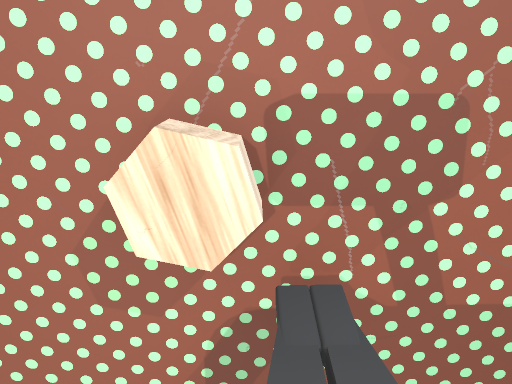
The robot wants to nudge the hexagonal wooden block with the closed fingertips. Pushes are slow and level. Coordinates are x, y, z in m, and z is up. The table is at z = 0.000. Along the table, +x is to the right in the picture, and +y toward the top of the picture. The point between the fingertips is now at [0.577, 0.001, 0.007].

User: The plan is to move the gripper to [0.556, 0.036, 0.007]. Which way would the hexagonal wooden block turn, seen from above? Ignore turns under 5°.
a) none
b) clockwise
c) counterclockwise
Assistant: c

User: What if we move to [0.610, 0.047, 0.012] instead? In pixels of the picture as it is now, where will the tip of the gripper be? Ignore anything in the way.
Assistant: [457, 144]
